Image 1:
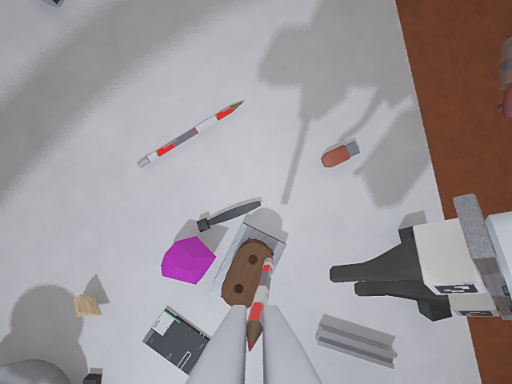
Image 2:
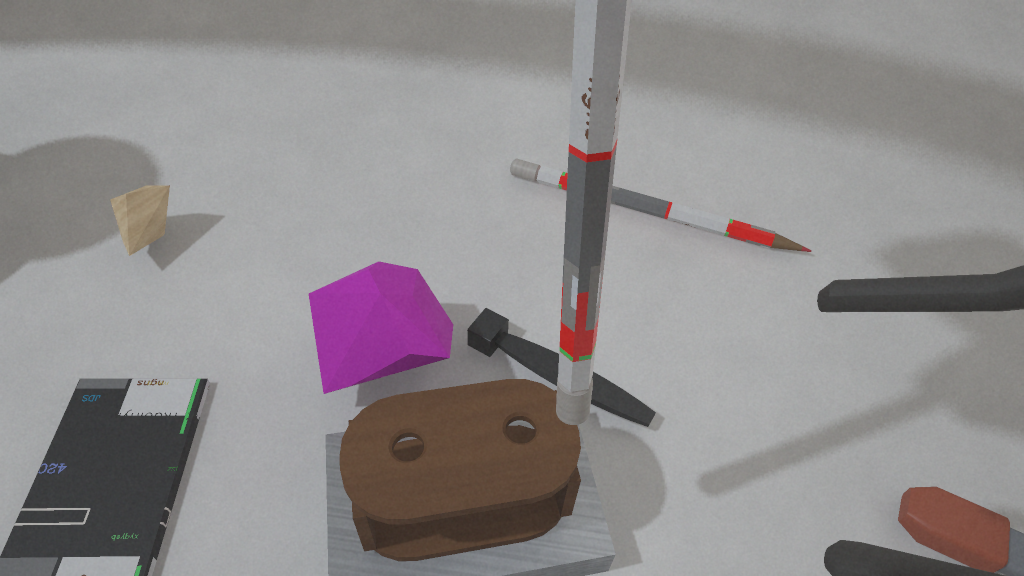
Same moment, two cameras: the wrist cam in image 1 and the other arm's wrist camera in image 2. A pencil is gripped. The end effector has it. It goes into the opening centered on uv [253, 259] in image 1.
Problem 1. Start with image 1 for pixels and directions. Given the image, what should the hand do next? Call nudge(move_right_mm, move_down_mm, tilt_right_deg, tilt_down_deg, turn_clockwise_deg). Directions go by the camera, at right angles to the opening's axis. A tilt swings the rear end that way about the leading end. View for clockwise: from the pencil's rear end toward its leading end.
nudge(-12.4, 2.9, 6, 0, 0)
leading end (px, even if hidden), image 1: (268, 261)
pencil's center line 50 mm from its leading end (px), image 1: (264, 281)
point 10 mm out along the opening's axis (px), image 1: (252, 262)
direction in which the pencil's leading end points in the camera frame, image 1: [0.10, 0.03, 0.99]
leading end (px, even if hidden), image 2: (572, 413)
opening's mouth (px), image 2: (521, 428)
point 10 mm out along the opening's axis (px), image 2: (523, 406)
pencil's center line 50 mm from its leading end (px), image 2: (586, 234)
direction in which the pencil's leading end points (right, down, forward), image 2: [0.02, 0.70, 0.71]
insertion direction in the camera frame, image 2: [-0.04, 0.65, 0.76]
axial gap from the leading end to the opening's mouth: 21.7 mm
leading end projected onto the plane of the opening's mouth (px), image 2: (562, 459)
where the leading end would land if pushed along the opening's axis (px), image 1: (267, 256)
